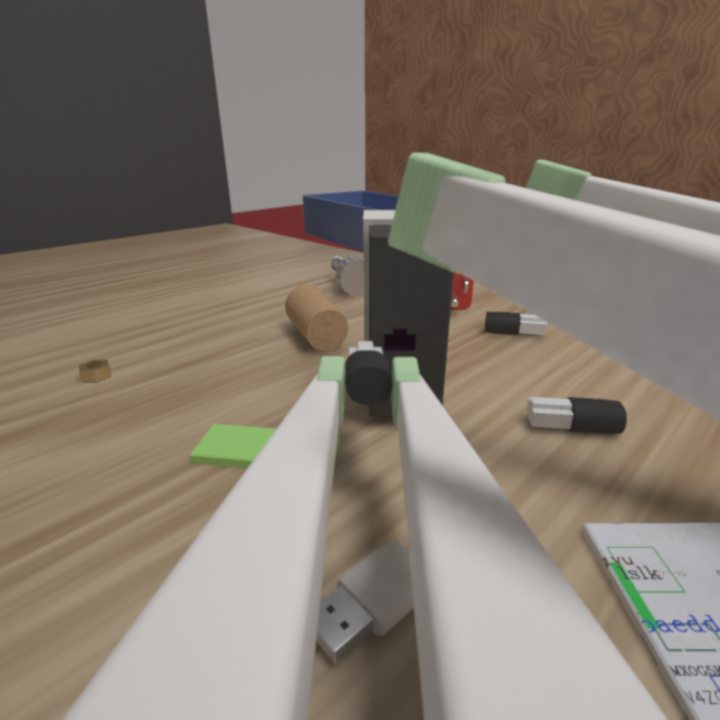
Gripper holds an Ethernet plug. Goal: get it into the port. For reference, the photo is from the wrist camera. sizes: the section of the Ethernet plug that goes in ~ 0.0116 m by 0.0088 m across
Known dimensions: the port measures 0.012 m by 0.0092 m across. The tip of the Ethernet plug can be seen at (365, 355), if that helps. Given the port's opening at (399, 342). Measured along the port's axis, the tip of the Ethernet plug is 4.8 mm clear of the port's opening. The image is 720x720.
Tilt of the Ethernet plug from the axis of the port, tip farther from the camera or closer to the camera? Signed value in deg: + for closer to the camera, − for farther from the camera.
-10
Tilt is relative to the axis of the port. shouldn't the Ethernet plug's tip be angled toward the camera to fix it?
yes
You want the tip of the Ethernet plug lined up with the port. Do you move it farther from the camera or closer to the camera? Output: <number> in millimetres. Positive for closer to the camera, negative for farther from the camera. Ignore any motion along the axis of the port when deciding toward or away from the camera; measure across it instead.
2.4
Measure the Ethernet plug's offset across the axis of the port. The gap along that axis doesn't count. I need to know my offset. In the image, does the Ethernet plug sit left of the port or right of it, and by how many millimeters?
Left of it, 13.3 mm
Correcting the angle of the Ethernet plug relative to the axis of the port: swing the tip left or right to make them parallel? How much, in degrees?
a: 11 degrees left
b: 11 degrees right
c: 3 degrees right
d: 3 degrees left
c
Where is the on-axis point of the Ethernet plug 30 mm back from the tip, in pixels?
(368, 381)
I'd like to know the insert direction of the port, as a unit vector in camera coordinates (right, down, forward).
[0.02, -0.44, 0.90]
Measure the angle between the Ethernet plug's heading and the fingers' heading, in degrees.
11 degrees
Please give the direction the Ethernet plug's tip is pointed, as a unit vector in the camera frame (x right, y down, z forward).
[-0.03, -0.27, 0.96]
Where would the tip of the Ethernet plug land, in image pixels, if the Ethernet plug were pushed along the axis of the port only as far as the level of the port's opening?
(365, 350)
